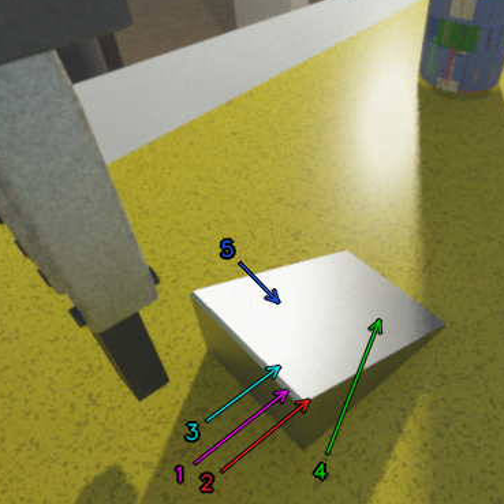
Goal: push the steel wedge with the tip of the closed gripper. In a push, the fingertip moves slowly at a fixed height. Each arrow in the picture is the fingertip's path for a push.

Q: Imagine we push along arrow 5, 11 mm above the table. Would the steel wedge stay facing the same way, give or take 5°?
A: Yes.
